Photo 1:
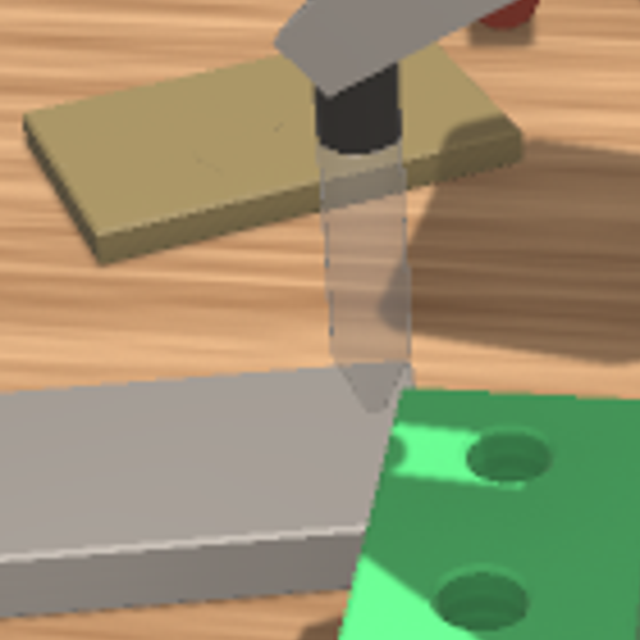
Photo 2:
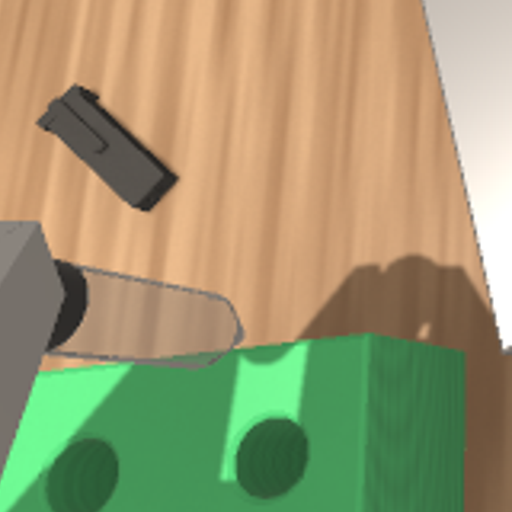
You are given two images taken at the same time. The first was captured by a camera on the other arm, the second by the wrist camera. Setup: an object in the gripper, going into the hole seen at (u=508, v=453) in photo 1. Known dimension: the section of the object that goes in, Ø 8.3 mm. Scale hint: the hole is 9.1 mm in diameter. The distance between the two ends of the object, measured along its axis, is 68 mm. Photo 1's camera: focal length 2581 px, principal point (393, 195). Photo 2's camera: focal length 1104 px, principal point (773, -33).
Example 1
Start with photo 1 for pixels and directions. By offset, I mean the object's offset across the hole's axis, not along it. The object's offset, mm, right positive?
-13.8 mm
